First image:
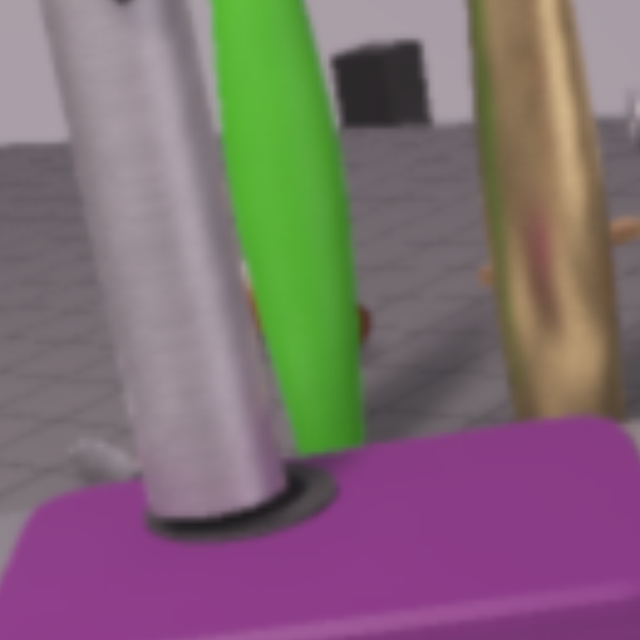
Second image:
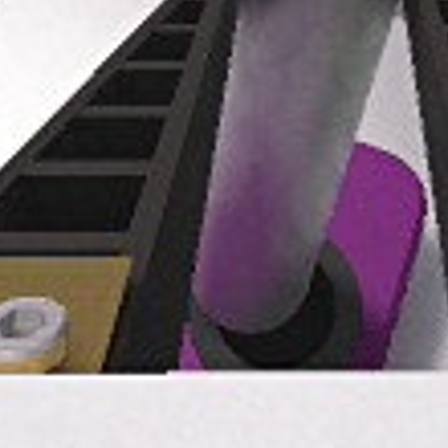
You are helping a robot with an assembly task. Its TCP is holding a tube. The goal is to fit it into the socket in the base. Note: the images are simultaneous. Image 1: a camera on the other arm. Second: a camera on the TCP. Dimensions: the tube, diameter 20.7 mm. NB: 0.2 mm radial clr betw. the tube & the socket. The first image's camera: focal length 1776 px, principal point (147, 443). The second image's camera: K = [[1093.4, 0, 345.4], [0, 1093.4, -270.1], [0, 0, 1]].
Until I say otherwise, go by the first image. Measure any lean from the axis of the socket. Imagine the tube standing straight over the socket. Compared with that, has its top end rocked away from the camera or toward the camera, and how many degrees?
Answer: Away from the camera, 5 degrees.
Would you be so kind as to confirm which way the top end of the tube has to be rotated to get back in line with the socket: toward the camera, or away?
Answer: Toward
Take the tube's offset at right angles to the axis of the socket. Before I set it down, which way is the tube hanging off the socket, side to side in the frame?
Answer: Left
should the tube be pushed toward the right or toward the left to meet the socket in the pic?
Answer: toward the right
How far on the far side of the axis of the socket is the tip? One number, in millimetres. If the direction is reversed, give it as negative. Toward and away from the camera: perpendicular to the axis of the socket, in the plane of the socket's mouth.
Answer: -5.6
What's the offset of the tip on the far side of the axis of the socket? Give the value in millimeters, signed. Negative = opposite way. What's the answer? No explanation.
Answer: -5.6
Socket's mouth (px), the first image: (239, 496)
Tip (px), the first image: (217, 494)
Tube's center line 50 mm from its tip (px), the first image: (148, 166)
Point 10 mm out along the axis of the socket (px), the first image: (228, 436)
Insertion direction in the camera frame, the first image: [0.19, 0.93, 0.31]
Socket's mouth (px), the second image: (276, 305)
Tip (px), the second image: (250, 270)
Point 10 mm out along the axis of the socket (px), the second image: (279, 278)
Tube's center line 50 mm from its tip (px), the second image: (290, 109)
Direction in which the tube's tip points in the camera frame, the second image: [-0.17, 0.77, 0.61]
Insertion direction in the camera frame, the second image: [-0.09, 0.78, 0.62]
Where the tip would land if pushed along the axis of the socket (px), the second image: (250, 278)
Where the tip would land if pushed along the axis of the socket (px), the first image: (221, 513)
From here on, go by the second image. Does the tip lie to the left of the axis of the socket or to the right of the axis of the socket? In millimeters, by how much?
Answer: Left, 4.9 mm
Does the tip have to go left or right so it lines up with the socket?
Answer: Right
